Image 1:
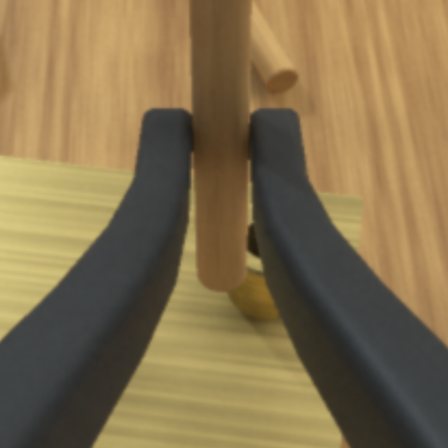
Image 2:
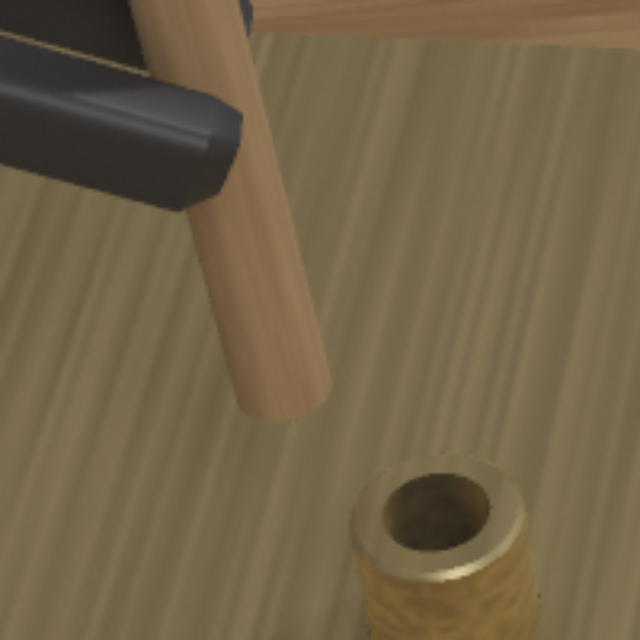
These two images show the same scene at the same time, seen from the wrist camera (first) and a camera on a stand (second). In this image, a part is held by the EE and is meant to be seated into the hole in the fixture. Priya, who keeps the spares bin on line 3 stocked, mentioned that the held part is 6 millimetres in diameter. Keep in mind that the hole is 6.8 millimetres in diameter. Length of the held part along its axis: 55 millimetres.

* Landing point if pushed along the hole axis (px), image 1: (221, 298)
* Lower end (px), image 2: (284, 392)
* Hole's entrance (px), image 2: (436, 512)
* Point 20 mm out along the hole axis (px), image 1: (274, 133)
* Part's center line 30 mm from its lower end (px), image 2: (192, 34)
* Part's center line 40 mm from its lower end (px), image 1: (220, 40)
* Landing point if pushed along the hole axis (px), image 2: (296, 451)
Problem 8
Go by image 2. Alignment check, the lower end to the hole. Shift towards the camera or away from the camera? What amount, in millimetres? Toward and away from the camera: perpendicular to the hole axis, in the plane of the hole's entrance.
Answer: Towards, 7.6 mm
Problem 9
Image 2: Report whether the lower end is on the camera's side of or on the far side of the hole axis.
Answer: Far side
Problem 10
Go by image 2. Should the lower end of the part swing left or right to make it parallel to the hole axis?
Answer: Left
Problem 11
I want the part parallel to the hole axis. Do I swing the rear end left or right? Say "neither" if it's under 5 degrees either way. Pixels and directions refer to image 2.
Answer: neither
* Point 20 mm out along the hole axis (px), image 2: (397, 286)
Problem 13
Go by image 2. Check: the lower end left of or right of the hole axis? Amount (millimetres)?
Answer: Left, 7.8 mm
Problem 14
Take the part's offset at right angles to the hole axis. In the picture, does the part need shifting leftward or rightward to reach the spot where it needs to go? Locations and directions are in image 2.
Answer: It needs shifting rightward.
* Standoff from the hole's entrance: 5.4 mm
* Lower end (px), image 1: (221, 272)
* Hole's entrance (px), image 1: (270, 239)
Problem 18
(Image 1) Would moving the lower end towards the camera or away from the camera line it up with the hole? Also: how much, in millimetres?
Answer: Away, 9.2 mm
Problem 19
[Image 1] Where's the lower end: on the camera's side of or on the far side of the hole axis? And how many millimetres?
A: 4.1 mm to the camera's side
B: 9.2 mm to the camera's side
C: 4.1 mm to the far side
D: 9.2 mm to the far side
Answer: B
